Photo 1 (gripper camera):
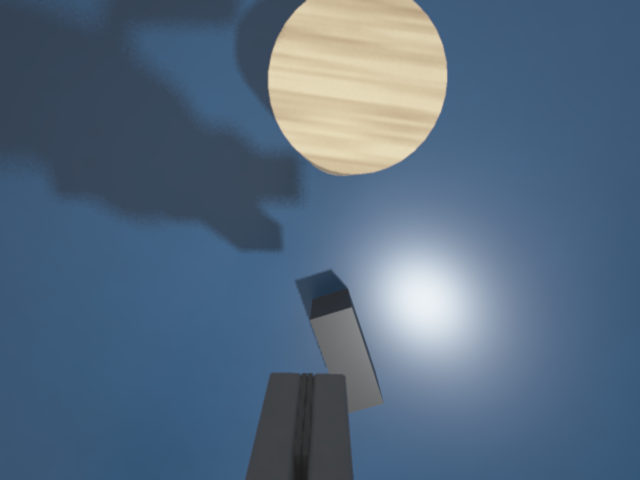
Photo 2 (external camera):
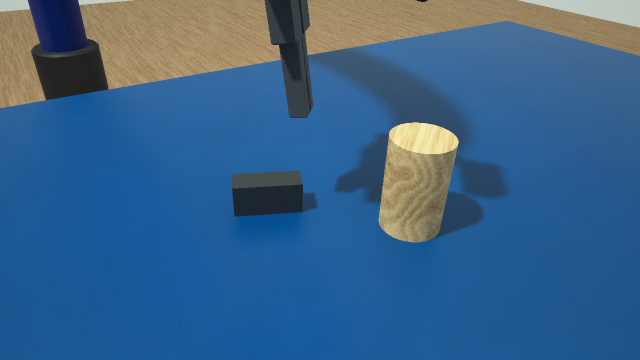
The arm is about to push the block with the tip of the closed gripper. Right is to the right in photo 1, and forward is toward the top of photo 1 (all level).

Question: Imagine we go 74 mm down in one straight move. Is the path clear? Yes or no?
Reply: No
